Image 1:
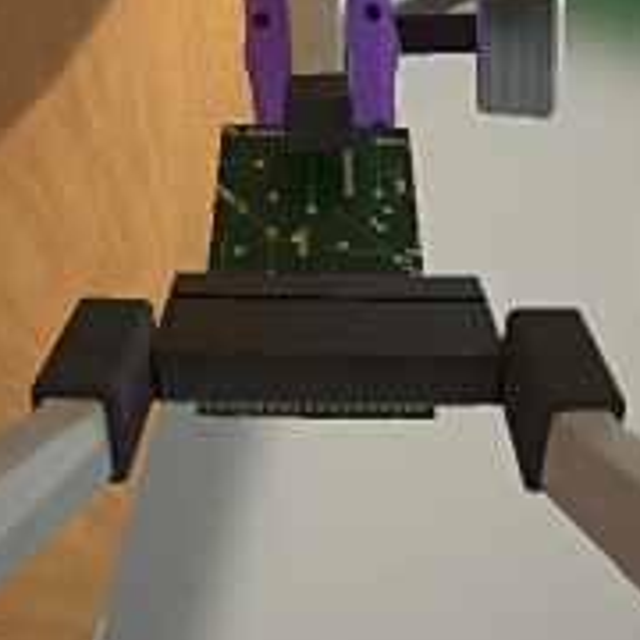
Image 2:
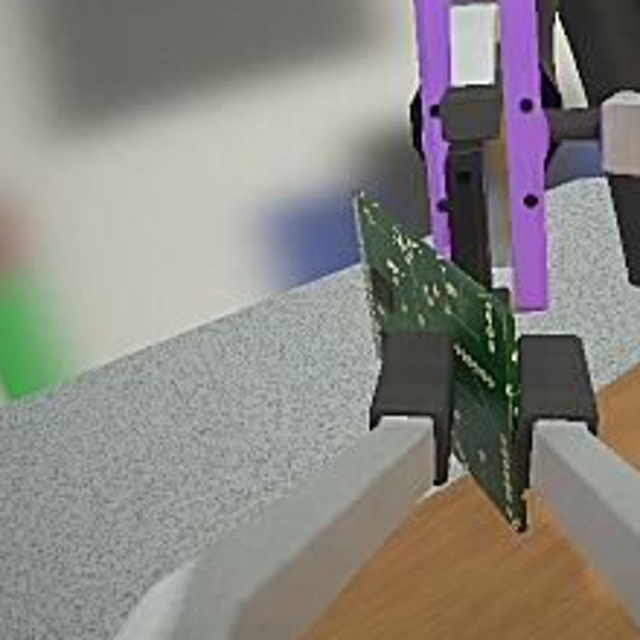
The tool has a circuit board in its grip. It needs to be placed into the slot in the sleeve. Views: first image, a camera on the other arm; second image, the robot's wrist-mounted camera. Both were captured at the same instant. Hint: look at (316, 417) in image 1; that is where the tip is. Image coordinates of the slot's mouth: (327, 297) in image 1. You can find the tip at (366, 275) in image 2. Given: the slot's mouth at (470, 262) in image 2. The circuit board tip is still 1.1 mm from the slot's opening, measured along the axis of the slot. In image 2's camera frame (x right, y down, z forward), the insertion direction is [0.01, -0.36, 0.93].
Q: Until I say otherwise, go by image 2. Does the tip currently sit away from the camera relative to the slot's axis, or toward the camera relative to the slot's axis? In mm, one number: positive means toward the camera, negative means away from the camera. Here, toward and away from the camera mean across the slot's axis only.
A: -9
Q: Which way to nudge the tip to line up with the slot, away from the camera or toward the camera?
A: toward
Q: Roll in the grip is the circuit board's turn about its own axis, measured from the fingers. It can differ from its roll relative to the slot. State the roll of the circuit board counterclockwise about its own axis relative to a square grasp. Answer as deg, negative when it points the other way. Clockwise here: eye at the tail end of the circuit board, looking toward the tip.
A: +7
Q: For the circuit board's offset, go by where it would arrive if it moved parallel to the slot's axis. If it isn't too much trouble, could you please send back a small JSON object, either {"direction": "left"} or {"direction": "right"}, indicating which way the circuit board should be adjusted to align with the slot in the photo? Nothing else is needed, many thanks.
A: {"direction": "right"}
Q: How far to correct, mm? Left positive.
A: -21 mm
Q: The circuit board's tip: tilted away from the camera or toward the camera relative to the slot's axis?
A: away
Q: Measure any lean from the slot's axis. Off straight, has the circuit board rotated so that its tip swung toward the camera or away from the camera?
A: Away from the camera
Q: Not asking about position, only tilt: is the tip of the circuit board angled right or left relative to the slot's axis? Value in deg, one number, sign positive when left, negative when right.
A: +26
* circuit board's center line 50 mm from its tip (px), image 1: (315, 185)
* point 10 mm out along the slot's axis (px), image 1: (327, 268)
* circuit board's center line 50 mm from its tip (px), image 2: (467, 383)
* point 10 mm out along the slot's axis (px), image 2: (468, 281)
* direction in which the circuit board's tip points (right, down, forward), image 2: [-0.46, -0.30, 0.84]
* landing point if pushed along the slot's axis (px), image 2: (367, 273)
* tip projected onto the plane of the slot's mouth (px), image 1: (316, 421)
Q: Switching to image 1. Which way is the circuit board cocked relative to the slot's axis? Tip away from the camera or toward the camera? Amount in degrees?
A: away, 28°
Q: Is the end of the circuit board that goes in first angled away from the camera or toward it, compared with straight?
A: away
